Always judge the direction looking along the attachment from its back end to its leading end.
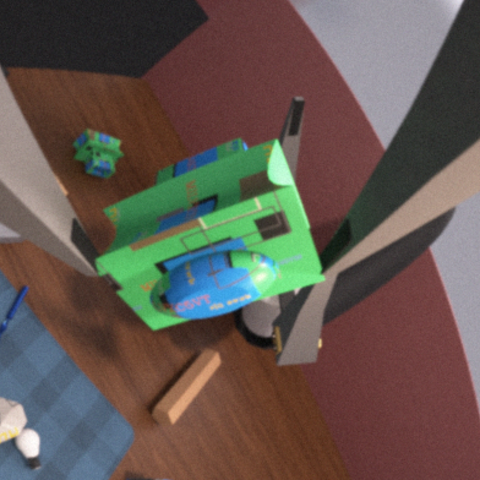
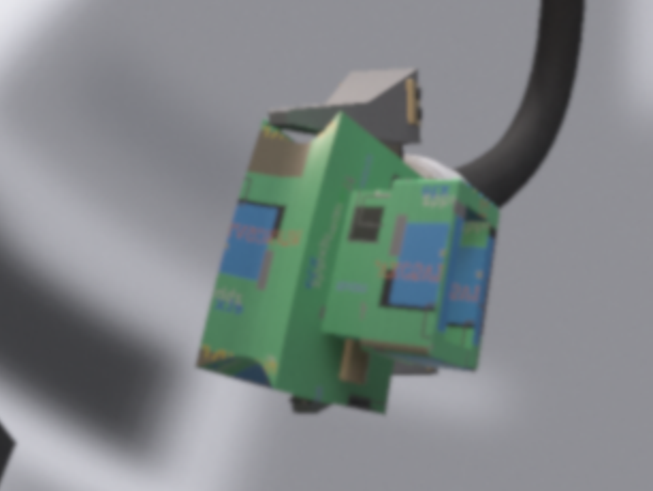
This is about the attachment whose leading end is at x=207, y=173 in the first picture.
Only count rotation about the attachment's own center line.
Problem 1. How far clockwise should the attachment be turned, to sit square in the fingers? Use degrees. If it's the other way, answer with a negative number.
25.1
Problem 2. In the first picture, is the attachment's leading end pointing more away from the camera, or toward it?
Away
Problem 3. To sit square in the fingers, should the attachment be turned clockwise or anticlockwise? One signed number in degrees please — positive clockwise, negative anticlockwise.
25.1
